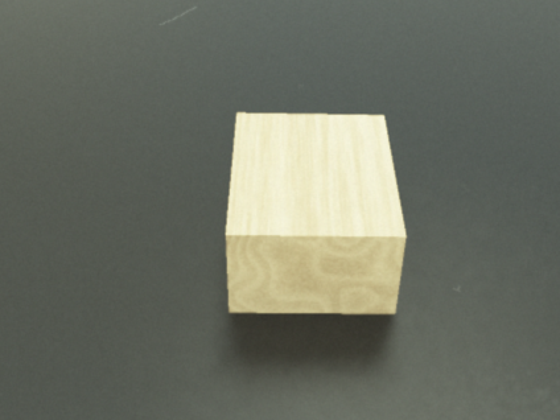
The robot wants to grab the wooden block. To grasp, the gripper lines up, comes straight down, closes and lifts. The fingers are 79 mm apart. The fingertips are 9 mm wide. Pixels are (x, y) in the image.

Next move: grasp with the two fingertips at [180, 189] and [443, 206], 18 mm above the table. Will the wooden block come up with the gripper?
Yes.
